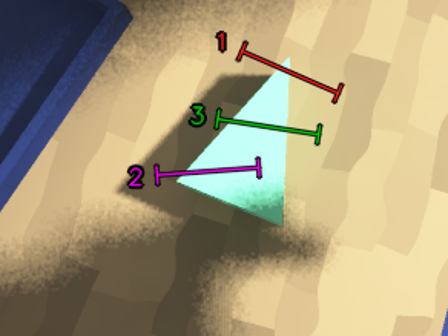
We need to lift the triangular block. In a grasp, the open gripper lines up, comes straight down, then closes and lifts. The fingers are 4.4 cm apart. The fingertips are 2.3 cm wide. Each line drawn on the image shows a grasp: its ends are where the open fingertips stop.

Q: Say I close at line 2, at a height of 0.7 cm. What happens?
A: A finger hits the triangular block on the way in.
